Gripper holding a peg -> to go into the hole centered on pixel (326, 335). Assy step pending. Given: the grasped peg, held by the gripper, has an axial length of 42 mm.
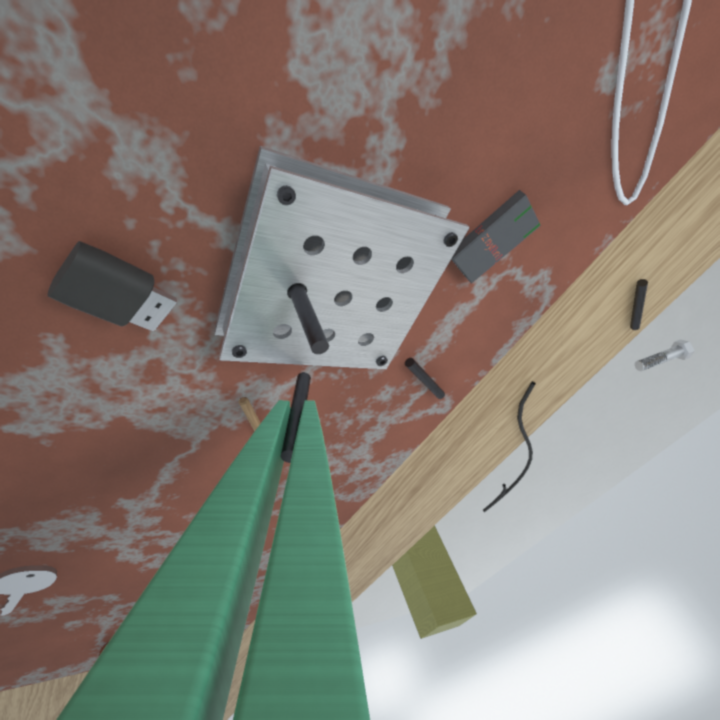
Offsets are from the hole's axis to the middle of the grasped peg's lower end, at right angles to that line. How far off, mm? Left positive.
14 mm

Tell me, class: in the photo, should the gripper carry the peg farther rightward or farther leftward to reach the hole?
It should carry it farther rightward.

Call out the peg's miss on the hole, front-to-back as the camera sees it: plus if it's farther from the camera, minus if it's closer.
+14 mm

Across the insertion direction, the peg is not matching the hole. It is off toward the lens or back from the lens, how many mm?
Back from the lens, 14 mm.

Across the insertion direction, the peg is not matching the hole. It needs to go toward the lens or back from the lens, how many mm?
Toward the lens, 14 mm.

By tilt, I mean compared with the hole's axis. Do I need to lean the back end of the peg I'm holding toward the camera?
No.

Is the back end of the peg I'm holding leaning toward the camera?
Yes.

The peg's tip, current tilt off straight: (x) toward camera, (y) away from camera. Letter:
y

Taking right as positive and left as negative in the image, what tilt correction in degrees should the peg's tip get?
-16.0°

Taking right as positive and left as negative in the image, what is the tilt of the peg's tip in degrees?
16.0°
